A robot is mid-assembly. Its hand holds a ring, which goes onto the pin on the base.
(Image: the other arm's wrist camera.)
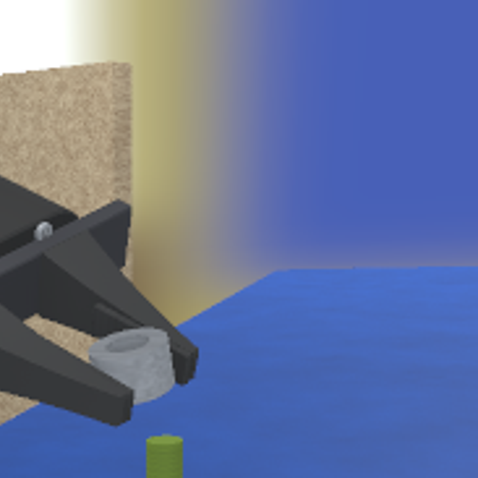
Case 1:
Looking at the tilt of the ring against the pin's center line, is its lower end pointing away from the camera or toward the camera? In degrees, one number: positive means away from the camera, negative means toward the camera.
11.0
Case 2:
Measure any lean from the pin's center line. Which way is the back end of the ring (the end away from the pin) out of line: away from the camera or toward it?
Toward it
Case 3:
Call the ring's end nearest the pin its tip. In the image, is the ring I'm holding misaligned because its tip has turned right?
Yes
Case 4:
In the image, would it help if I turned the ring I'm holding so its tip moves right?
No
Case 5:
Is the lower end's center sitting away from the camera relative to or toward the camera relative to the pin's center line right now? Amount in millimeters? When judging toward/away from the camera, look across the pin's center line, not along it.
Unclear from this view: probably between 3.0 mm toward and 8.0 mm away. A closer look or another angle would help.
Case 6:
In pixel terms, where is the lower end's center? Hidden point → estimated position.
(135, 389)
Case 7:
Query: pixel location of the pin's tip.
(164, 439)
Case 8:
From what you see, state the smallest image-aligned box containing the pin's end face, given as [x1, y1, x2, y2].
[146, 435, 183, 444]
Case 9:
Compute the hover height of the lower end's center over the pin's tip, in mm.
10.6
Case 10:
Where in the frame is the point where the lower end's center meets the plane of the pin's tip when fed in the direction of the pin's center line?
(135, 434)
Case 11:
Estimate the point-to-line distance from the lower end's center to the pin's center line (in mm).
8.6
